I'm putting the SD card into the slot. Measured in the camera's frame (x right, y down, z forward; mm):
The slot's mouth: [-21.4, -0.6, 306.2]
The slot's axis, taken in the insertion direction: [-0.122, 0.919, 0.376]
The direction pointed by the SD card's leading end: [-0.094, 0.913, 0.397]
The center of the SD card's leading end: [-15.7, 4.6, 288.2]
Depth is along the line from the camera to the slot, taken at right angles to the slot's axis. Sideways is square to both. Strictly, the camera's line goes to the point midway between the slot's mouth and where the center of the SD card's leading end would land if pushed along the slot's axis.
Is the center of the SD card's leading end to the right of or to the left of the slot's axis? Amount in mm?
5 mm right
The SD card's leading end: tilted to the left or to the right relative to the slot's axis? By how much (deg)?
2° right
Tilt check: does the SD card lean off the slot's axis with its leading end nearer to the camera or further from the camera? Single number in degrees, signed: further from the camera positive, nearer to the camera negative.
+1
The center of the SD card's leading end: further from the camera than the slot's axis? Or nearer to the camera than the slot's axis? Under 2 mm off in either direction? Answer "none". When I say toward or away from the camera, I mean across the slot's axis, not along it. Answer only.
Nearer
